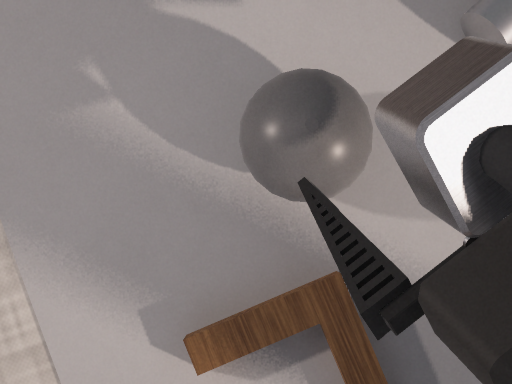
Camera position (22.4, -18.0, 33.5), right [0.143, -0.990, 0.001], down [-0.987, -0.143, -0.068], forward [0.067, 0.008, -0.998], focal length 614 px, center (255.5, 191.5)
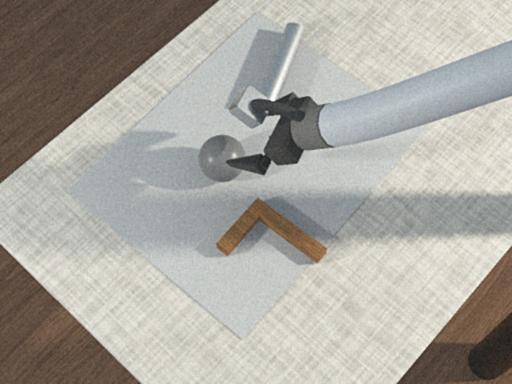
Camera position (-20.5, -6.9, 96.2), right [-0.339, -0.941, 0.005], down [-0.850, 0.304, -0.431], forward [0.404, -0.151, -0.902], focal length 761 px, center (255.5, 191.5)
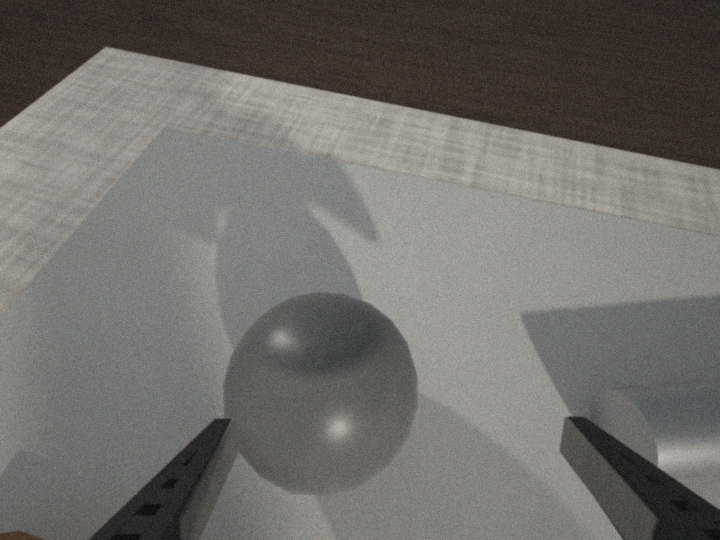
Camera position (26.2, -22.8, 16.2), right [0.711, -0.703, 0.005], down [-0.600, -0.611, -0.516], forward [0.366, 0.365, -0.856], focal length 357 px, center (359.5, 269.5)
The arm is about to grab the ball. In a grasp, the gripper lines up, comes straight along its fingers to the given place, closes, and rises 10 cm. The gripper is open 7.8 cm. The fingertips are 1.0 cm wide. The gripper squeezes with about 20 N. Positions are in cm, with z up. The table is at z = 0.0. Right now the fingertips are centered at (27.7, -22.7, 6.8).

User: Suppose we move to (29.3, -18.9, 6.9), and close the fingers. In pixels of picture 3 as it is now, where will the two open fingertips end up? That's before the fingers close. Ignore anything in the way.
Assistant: (206, 292) and (472, 292)

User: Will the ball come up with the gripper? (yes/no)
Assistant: no
